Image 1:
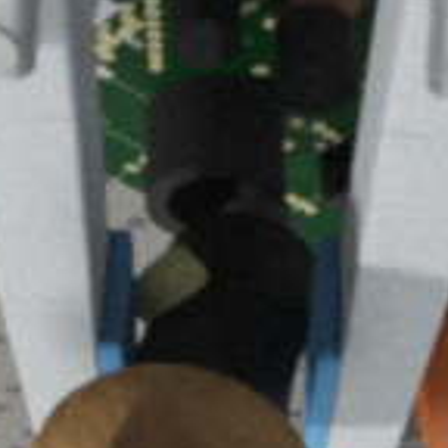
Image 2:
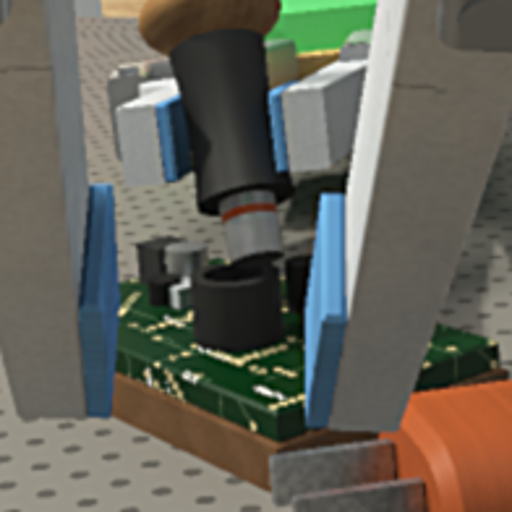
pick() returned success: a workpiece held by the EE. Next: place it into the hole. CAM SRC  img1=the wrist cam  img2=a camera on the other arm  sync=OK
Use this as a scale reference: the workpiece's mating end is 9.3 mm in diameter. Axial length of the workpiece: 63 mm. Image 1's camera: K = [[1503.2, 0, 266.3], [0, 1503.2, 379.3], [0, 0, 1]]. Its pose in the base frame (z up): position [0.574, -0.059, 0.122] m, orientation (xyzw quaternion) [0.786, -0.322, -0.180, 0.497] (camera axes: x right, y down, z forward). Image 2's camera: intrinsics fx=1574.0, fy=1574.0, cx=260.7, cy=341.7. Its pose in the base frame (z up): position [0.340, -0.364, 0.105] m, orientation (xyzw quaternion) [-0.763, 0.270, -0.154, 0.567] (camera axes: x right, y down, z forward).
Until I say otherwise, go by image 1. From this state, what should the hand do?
Swing the workpiece's tail end 11° to the right and 29° away from the viewer, pivoting on its tip. Move the workpiece 4.4 mm to the left and 1.7 mm toward the viewer. Then push it straight in.
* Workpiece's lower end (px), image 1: [258, 234]
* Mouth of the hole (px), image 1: [215, 204]
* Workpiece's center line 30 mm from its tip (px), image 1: [205, 400]
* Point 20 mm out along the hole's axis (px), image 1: [220, 375]
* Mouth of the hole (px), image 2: [234, 273]
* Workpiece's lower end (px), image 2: [258, 259]
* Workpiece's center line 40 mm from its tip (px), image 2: [213, 34]
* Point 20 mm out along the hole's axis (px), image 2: [224, 154]
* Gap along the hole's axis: 2.7 mm
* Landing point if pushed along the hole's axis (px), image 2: [259, 275]
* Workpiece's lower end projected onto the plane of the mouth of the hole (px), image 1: [257, 212]
